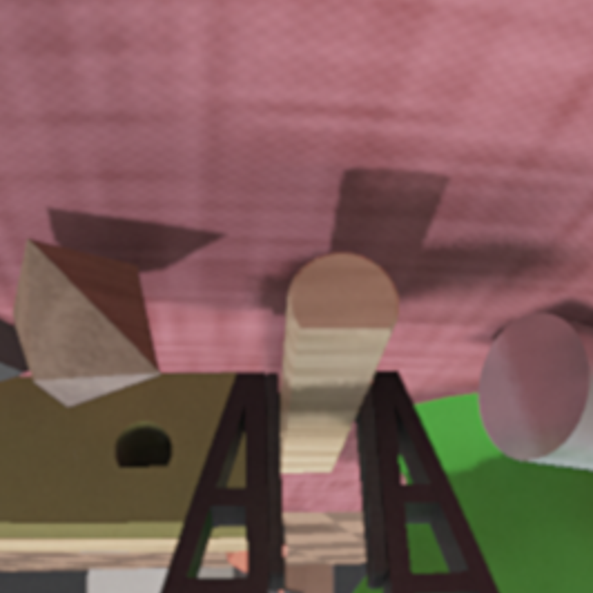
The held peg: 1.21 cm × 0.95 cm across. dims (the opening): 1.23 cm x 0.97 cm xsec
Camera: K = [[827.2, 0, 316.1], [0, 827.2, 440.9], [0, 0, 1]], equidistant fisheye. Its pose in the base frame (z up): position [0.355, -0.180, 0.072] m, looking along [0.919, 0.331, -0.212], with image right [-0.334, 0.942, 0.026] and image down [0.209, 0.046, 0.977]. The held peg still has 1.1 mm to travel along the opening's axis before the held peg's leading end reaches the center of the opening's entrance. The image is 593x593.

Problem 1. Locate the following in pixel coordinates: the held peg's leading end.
x=305, y=455
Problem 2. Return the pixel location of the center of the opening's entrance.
x=143, y=450
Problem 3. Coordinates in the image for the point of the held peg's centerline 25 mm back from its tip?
x=313, y=427
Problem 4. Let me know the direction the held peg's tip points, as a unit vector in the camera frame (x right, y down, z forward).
[-0.06, 0.22, 0.97]
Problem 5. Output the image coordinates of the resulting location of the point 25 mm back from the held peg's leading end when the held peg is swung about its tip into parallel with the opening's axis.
x=312, y=427
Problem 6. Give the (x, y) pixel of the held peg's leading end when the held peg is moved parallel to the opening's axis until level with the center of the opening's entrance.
x=305, y=456
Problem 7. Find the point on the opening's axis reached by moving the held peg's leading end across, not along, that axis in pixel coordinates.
x=142, y=449
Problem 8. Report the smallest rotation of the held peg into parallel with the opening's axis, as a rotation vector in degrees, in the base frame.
[0, 0, 0]
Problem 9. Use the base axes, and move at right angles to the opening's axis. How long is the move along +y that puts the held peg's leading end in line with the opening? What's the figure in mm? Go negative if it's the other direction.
-32.1
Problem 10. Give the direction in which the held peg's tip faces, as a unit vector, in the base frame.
[0.96, 0.27, 0.00]
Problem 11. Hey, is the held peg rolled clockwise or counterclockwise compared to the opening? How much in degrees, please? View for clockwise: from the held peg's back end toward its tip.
0°
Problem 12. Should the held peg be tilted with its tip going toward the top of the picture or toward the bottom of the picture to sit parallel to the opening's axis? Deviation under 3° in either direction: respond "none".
none
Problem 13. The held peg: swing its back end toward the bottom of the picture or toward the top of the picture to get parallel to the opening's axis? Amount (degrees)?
0°
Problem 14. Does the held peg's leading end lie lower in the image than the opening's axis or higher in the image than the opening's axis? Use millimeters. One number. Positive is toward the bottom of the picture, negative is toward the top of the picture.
+0.8
